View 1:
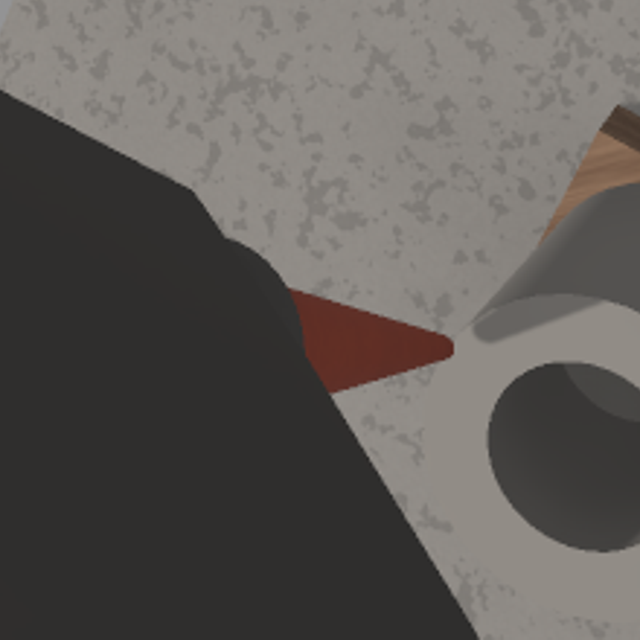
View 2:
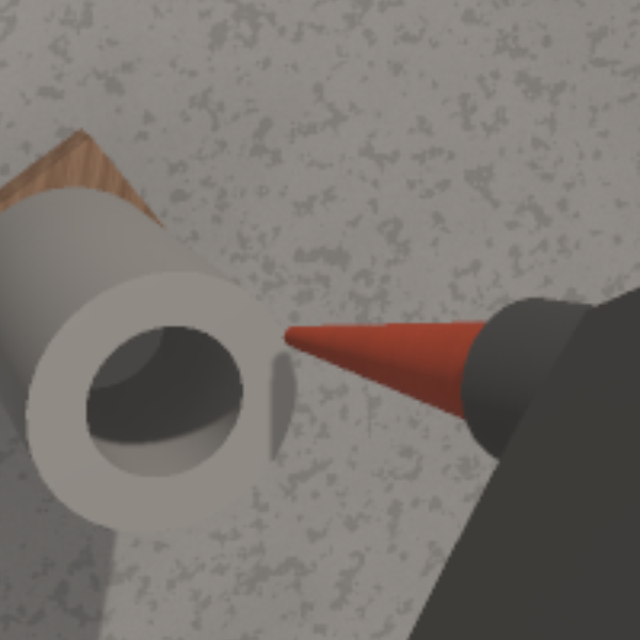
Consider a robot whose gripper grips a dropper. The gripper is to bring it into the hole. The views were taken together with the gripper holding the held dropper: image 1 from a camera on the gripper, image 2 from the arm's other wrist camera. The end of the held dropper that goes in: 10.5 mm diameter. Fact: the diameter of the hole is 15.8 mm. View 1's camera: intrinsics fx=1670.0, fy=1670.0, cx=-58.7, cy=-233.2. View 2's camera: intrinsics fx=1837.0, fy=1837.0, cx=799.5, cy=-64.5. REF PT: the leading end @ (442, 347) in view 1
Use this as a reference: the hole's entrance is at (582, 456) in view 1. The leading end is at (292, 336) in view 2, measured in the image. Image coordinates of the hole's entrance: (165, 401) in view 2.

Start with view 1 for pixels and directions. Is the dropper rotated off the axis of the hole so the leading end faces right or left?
right
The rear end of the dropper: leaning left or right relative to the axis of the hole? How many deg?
10° left
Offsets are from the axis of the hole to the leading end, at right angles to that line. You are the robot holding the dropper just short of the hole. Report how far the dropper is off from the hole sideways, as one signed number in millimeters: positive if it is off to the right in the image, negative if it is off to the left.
-10.9 mm
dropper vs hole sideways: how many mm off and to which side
10.9 mm, left
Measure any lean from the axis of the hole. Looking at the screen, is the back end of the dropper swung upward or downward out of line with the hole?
upward
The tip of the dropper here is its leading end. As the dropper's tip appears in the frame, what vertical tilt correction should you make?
Tip tilted up
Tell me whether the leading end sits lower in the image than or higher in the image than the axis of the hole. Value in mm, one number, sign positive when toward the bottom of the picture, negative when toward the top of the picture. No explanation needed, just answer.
-8.5
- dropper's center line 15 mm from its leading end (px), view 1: (370, 346)
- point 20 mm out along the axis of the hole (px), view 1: (545, 532)
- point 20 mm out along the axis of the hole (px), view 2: (208, 451)
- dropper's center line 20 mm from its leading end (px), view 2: (396, 355)
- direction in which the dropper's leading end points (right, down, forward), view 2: [-0.71, 0.06, 0.70]
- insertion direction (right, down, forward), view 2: [-0.50, -0.02, 0.87]
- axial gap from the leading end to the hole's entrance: 2.9 mm
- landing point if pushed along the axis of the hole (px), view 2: (285, 330)
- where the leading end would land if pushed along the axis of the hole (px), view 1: (449, 339)
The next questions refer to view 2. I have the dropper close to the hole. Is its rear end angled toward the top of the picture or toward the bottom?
Top
